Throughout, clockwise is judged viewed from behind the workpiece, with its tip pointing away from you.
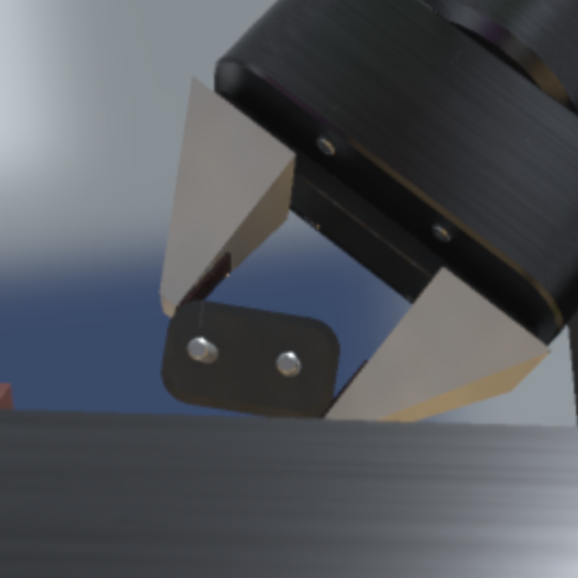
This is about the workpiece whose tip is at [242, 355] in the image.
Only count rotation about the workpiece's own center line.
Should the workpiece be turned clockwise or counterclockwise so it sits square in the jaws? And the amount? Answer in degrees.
Counterclockwise, 29°

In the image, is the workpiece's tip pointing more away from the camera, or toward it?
Toward
